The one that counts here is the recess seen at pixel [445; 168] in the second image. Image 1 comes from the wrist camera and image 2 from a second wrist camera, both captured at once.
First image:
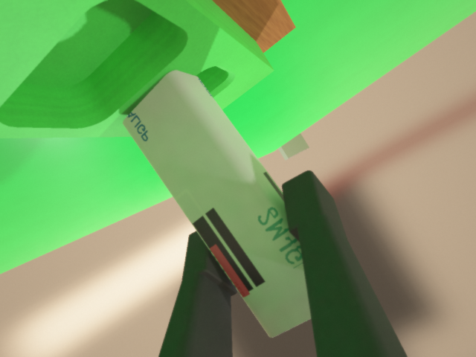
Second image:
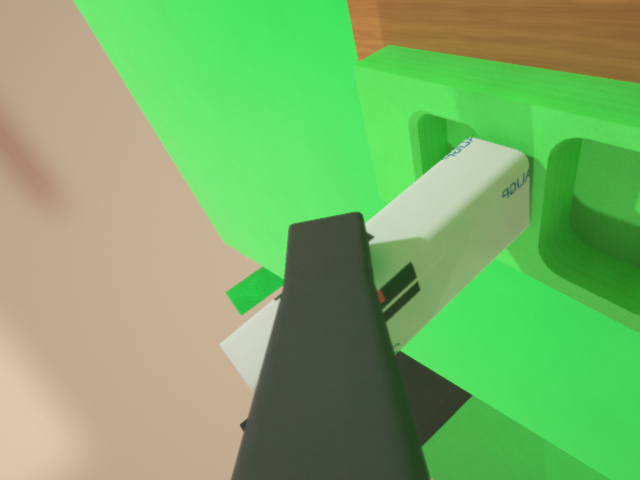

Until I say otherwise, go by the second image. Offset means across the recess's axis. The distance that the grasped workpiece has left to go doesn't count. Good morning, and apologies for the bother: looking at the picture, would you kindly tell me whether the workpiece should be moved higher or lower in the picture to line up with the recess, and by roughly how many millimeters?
Higher, by 13.0 mm

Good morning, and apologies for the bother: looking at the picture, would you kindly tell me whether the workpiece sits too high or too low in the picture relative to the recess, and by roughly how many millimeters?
Too low, by 13.0 mm

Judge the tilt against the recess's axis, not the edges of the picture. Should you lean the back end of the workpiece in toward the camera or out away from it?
toward

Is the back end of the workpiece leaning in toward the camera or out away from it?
away

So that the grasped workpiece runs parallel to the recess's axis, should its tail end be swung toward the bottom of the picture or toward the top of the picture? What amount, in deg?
Up, 3.2 degrees

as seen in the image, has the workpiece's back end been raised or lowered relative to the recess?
it's been lowered.

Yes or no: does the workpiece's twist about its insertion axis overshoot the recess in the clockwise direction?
No

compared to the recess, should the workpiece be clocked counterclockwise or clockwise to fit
clockwise

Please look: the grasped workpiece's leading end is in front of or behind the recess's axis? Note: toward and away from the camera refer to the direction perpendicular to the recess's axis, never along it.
In front

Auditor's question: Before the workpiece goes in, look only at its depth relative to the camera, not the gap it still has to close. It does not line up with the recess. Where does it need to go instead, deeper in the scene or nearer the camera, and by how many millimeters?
Deeper in the scene, 15.4 mm

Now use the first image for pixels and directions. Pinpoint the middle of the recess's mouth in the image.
[192, 98]

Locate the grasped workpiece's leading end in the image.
[161, 100]

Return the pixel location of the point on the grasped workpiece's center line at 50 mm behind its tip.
[244, 217]

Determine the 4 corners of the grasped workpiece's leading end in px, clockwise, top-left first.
[171, 68], [201, 77], [153, 125], [118, 125]

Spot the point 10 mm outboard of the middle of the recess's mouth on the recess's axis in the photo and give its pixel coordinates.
[205, 119]

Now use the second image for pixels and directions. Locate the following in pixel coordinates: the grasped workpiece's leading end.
[497, 183]

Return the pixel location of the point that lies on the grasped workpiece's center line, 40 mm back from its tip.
[398, 272]

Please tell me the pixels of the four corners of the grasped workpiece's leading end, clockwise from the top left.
[463, 134], [529, 153], [530, 230], [473, 207]

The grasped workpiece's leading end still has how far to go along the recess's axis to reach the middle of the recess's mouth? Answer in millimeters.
1.3 mm

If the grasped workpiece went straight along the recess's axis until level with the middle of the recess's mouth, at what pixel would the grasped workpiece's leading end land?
[500, 181]

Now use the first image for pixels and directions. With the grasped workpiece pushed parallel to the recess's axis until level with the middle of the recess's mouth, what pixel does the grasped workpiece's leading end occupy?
[159, 97]
